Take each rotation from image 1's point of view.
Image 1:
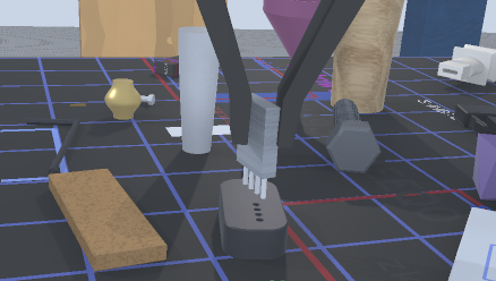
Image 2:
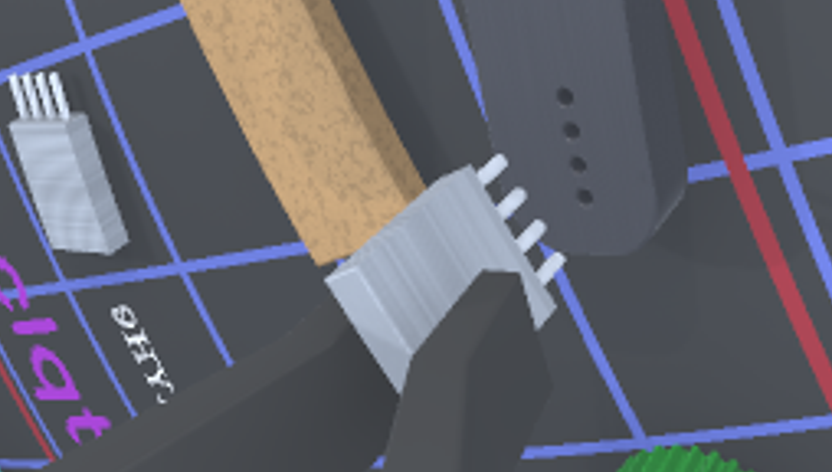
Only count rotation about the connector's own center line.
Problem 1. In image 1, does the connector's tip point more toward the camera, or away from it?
away

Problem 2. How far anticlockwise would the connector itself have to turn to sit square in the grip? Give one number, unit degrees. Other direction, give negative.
-22

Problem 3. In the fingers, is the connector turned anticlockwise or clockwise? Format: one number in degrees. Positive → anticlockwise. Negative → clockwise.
22
